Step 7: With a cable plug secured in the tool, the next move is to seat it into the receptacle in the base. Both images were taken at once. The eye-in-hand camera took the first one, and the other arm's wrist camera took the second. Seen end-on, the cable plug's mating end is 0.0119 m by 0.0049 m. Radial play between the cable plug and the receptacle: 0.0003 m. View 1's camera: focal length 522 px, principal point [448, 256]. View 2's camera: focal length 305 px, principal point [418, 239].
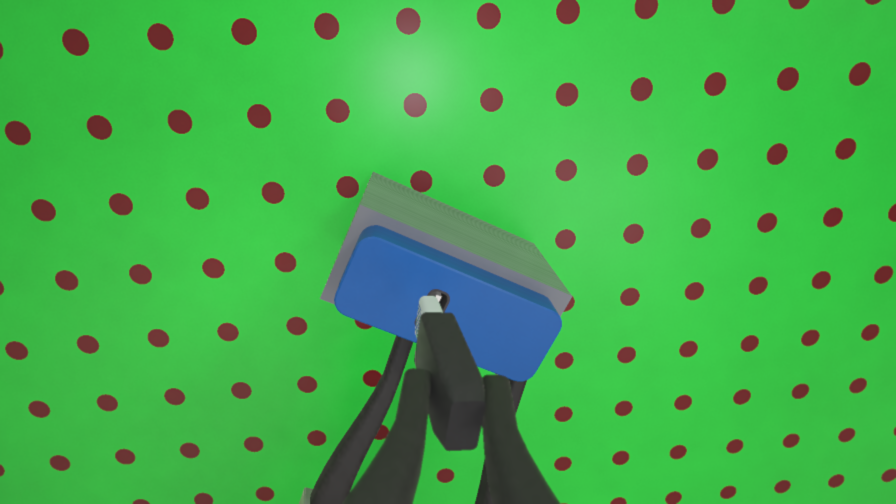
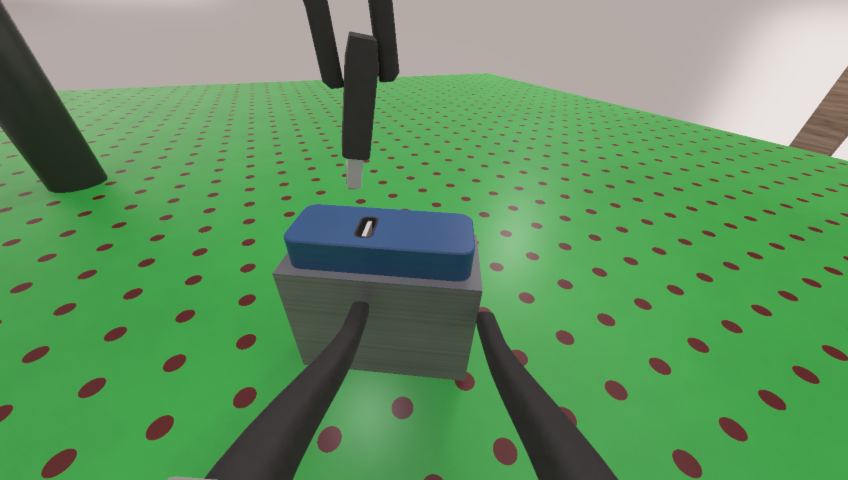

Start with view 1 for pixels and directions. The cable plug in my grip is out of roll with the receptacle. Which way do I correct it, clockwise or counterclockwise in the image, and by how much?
Clockwise, by 17°.
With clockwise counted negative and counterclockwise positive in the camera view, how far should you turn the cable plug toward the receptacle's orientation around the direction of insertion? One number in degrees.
-17°
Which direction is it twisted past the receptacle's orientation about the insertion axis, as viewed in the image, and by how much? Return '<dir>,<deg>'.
counterclockwise,17
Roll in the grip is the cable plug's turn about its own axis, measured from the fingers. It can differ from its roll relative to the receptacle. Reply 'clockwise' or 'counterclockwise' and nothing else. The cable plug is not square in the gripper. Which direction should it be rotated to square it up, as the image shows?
counterclockwise
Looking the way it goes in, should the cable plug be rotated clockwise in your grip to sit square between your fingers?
No
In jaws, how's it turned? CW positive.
+4°
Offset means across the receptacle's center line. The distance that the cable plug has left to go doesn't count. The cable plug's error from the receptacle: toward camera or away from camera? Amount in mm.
Toward camera, 6 mm.
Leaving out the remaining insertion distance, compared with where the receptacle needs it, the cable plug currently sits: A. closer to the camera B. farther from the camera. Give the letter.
A
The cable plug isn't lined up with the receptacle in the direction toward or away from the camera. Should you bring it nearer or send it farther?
Farther
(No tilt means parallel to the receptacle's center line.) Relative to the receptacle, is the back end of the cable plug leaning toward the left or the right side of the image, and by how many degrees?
Toward the right side, 8 degrees
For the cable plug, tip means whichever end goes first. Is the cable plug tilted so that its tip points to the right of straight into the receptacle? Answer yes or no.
no
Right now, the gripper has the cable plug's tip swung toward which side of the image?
Left
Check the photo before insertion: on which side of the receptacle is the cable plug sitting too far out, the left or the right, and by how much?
The left, 2 mm
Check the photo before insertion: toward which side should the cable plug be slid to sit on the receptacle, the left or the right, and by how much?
The right, 2 mm
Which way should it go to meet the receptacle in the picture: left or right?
Right
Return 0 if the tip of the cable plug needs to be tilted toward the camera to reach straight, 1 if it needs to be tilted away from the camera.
1
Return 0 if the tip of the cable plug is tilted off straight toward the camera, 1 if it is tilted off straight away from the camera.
0
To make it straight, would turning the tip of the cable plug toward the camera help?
No
